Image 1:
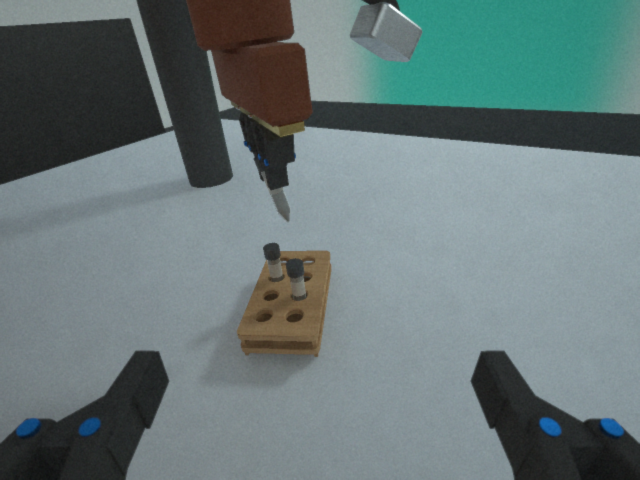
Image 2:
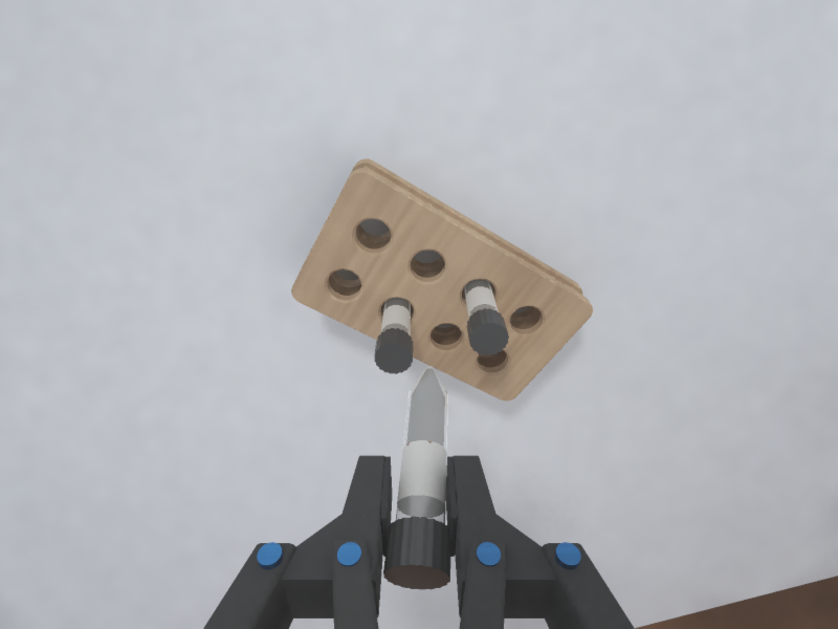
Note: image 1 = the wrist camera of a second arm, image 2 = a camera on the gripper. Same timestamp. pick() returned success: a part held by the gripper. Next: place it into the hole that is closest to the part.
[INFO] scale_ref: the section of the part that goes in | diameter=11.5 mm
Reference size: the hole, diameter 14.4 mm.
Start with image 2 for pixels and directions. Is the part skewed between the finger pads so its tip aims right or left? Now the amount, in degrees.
4° right
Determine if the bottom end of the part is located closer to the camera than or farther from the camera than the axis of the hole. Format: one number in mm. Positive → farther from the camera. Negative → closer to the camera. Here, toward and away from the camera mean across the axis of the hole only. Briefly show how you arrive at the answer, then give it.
Image 2: tip at (430, 368), hole at (427, 267)
Image 1: tip at (288, 221), hole at (303, 276)
Let g be the gap along the axis, d the offset away from image 2's camera, and s the offset to the right in image 2
s ≈ -0.5 mm
In image 2 it looks 30.9 mm out along the axis: 0.43 g + 0.9 d = 30.9
In image 1 it looks 46.7 mm out along the axis: 0.8 g - 0.2 d - 0.56 s = 46.7
Solving: g = 59.5 mm, d = 5.9 mm
So: 5.9
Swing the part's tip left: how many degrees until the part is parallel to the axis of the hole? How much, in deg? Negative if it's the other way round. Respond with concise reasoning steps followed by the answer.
Tip at (430, 368)
50 mm back along its center line: (419, 535)
If it were straight, that would be at (434, 512)
The difference has a component of 16.8 px left
At about 4.52 px/mm, that's 16.8 / 4.52 = 3.7 mm
Its rear end leans asin(3.7 / 50) = 4° that way, so its tip points right
So: 4
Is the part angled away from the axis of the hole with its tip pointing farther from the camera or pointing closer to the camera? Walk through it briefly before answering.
Tip at (430, 368)
50 mm back along its center line: (419, 535)
If it were straight, that would be at (434, 512)
The difference has a component of 26.1 px farther from the camera
At about 2.82 px/mm, that's 26.1 / 2.82 = 9.3 mm
Its rear end leans asin(9.3 / 50) = 11° that way, so its tip points closer to the camera
So: closer
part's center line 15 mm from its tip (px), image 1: (282, 206)
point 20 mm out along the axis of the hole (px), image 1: (301, 258)
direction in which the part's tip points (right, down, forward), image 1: [0.29, 0.81, 0.51]
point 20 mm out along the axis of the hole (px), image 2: (428, 290)
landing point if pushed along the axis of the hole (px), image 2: (426, 280)
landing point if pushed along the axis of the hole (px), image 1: (297, 278)
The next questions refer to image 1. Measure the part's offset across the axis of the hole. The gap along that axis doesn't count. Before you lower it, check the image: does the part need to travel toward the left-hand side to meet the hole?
No
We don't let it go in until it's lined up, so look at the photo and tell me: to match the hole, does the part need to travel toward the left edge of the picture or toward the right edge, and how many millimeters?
Toward the right edge, 5.9 mm
